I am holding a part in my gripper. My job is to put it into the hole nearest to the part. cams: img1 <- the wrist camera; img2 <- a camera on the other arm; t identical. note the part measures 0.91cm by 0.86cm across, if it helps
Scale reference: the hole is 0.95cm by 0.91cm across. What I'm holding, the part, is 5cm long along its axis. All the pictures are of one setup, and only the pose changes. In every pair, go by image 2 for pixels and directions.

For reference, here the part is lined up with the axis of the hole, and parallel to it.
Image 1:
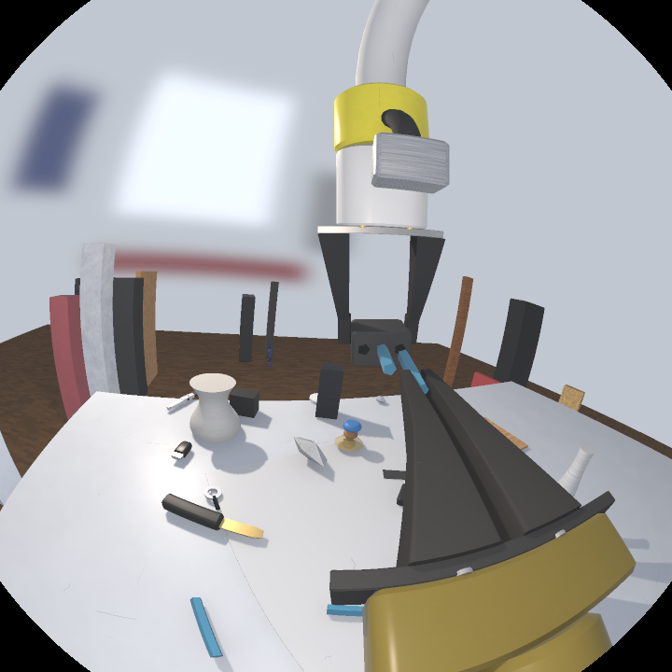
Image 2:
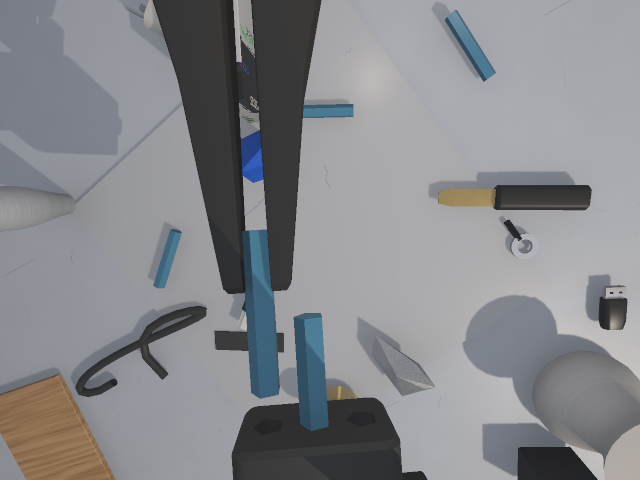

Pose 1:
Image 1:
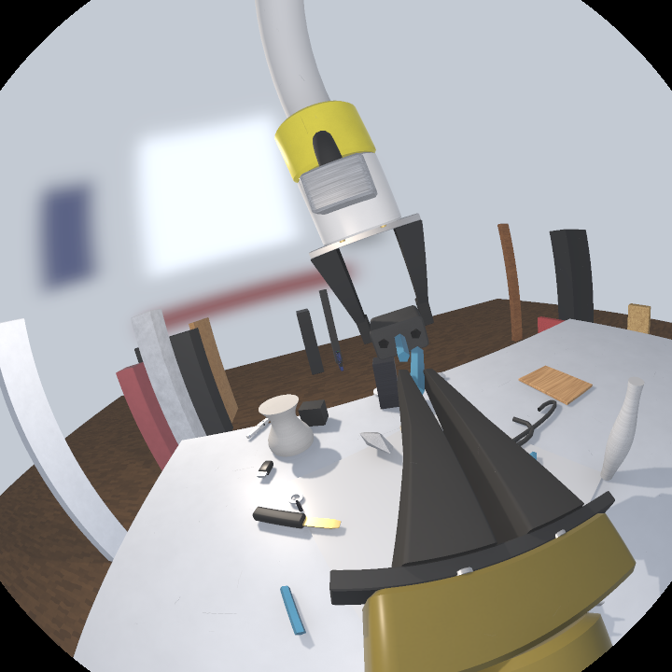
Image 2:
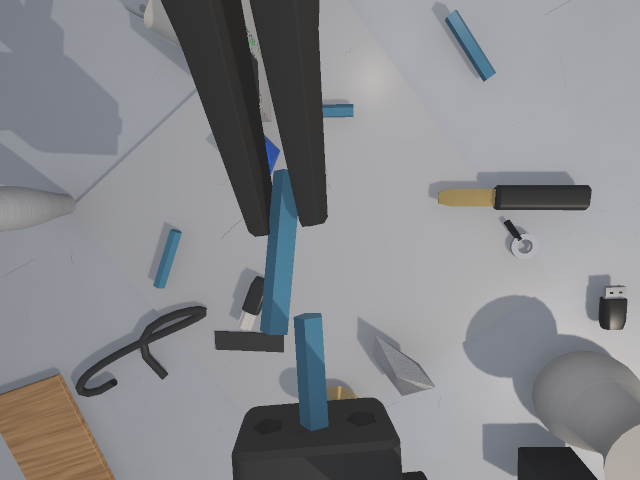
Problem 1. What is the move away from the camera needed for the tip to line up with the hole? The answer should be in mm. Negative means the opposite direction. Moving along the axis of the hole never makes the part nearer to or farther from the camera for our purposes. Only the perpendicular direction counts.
-1

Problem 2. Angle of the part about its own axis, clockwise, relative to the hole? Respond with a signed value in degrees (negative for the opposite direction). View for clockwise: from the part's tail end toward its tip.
-2

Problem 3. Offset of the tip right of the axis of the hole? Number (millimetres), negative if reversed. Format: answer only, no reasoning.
+4

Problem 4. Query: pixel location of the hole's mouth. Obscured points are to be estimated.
x=268, y=426

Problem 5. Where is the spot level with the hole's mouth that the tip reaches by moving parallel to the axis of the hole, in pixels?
x=281, y=422
